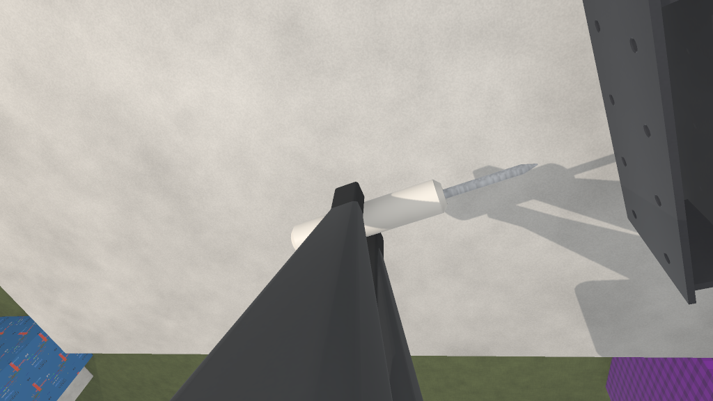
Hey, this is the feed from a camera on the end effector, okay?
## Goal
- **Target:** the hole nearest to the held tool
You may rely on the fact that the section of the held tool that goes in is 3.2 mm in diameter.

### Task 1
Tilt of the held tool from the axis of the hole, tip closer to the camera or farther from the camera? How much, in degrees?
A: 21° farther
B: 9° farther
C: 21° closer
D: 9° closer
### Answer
B
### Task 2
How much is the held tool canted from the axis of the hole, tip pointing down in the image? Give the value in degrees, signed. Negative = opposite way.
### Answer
1
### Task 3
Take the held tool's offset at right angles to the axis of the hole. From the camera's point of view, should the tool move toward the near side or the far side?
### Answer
Toward the far side.
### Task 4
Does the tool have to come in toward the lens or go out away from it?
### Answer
out
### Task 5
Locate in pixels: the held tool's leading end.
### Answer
(537, 164)
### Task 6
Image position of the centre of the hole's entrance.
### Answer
(647, 131)
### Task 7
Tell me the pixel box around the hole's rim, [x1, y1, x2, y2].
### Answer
[644, 125, 650, 136]
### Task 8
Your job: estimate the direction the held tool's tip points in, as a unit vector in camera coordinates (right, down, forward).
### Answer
[0.92, -0.31, -0.23]
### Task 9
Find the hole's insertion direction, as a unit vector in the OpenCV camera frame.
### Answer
[0.87, -0.31, -0.37]
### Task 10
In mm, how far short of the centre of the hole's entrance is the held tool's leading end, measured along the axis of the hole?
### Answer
30.5 mm
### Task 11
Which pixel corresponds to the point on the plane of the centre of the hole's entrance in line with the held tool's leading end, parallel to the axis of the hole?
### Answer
(650, 126)
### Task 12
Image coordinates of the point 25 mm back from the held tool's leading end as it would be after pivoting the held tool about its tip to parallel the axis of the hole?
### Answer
(459, 190)
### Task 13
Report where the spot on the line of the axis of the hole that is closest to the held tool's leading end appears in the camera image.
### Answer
(537, 166)
